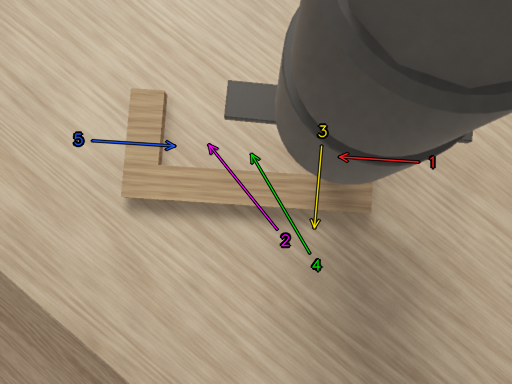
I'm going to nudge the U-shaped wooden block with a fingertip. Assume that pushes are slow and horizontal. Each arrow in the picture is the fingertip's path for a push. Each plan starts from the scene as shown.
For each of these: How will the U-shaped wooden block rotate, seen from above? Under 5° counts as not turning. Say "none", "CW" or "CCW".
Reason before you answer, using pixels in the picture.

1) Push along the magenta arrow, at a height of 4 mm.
Center of mass: (248, 167)
Path: (277, 229) to (209, 144)
Looking along the push, its line passes 11 mm left of the center of mass.
Pushing on the left turns it clockwise.
Answer: CW

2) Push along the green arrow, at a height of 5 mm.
Center of mass: (248, 167)
Path: (309, 253) to (251, 154)
Looking along the push, its line passes 7 mm right of the center of mass.
Pushing on the right turns it counterclockwise.
Answer: CCW
